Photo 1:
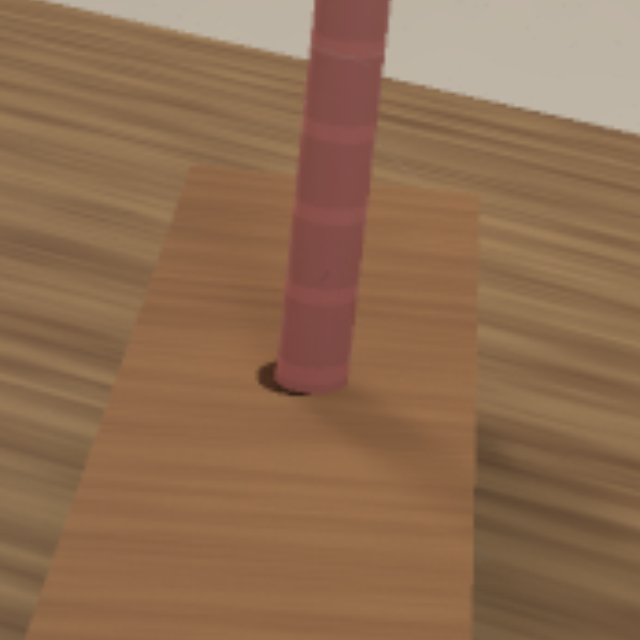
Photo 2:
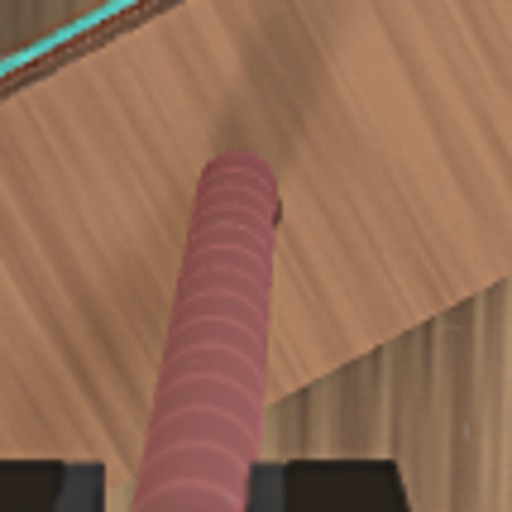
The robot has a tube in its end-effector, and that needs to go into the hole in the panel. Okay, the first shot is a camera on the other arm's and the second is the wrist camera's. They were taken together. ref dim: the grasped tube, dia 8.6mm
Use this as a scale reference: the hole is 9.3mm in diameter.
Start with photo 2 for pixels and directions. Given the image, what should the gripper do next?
Swing the tube's rear end 4° to the right and 2° toward the top of the picture, pivoting on its tip. Move the tube 0.23 cm toward the bottom of the picture. Then push it straight in.
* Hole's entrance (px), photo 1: (295, 377)
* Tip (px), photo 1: (311, 378)
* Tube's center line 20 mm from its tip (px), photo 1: (328, 226)
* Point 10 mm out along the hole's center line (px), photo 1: (303, 304)
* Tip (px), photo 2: (237, 190)
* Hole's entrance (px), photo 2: (237, 210)
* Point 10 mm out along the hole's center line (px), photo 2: (241, 224)
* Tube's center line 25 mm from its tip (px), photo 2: (231, 233)
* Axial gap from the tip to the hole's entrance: 0.06 cm
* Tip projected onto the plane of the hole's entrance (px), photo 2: (237, 189)
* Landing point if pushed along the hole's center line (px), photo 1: (311, 382)
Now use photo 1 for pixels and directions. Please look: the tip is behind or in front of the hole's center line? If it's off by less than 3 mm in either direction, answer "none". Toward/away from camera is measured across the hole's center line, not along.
none
